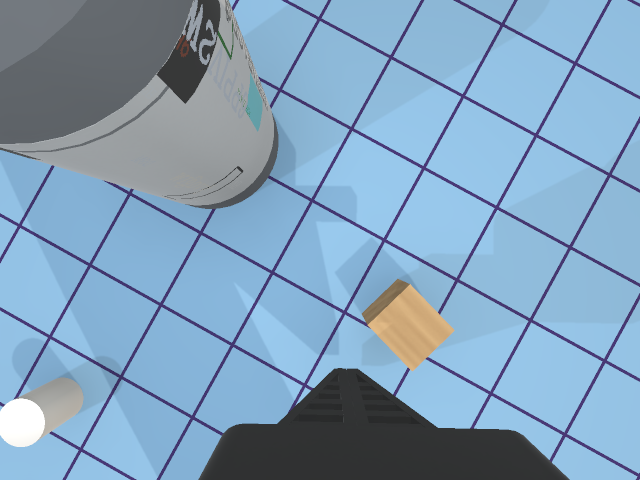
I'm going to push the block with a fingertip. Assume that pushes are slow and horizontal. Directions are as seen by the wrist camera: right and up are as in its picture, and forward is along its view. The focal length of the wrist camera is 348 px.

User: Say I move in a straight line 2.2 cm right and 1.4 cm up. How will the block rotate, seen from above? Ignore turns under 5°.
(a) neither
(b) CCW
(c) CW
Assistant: b

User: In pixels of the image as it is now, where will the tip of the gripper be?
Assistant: [399, 346]
